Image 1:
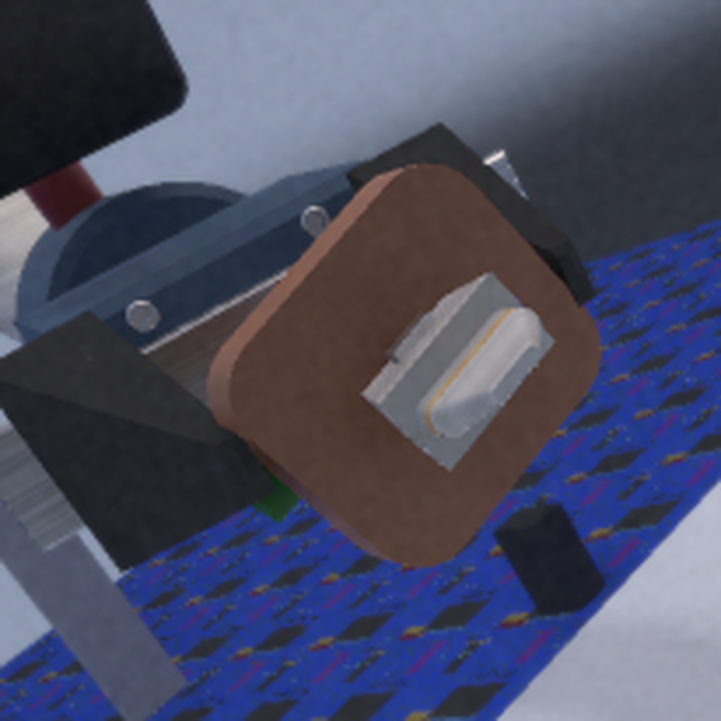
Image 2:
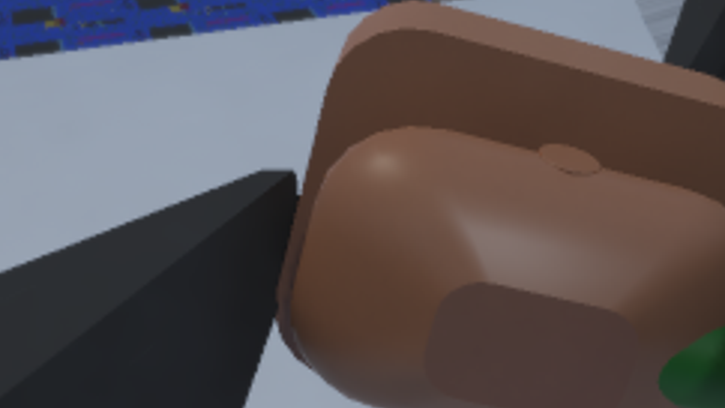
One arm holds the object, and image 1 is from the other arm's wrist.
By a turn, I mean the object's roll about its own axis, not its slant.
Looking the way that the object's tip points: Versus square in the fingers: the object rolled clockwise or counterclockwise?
Clockwise
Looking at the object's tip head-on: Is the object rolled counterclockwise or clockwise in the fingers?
Counterclockwise
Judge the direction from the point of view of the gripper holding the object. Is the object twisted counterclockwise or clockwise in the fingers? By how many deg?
Clockwise, 17°
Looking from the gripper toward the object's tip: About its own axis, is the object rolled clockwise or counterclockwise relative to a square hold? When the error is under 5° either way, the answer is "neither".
Clockwise
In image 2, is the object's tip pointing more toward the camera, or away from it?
Away
